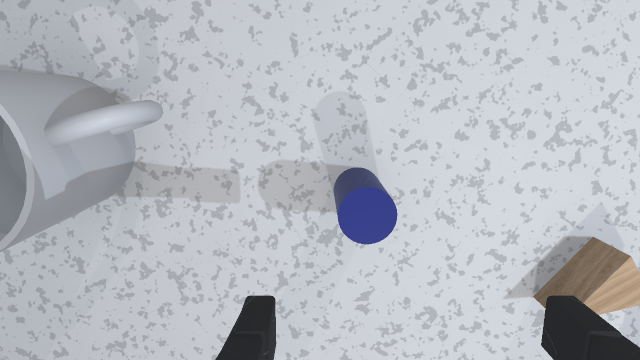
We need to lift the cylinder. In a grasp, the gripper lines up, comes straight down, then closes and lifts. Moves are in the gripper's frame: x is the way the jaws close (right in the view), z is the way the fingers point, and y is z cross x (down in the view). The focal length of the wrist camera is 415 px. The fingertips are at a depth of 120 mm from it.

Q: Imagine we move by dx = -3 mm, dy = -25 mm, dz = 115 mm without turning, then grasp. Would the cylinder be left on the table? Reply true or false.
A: true
